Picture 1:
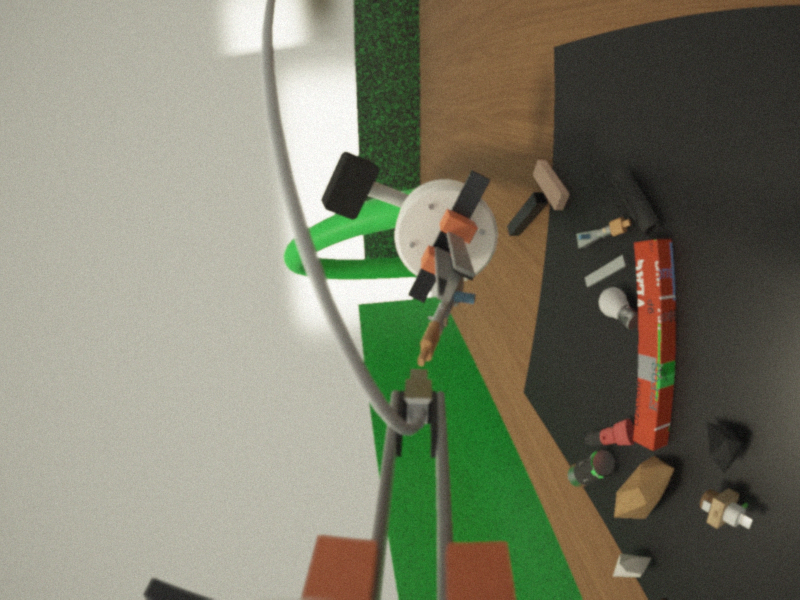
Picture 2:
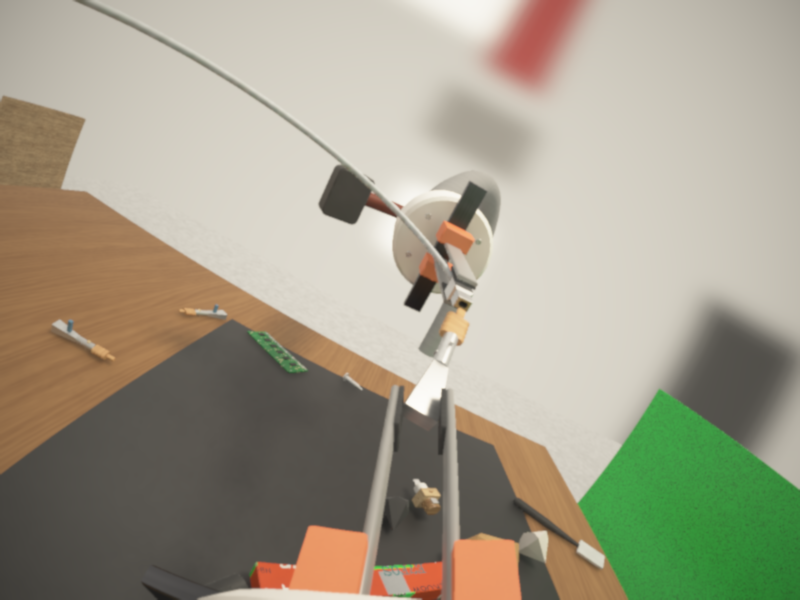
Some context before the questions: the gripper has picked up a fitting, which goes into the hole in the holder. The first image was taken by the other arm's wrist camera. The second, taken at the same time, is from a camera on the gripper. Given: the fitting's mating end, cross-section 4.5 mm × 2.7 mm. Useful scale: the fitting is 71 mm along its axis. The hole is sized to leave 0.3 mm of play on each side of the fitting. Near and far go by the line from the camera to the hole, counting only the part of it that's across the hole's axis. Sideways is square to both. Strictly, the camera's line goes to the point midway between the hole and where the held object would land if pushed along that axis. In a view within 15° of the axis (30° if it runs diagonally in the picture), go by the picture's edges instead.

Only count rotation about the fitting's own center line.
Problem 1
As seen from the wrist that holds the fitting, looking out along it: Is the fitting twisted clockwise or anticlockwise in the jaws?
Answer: Clockwise
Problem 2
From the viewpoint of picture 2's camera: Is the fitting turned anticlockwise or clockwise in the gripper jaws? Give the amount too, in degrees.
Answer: Clockwise, 25°
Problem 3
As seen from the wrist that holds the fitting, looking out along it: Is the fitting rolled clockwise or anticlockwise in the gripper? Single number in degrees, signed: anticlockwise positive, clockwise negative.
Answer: -25
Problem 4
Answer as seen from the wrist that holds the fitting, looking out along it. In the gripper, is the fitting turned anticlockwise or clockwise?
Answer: Clockwise
